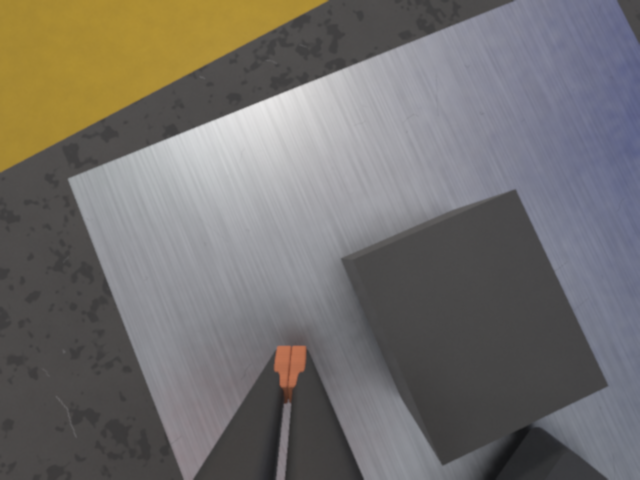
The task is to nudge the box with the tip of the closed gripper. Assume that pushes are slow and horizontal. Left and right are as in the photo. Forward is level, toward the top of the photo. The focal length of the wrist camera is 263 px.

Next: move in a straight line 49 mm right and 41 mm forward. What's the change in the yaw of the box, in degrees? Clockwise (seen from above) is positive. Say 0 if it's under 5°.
18

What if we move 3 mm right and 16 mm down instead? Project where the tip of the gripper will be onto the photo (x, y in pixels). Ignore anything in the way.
(300, 342)

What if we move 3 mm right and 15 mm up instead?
(297, 368)
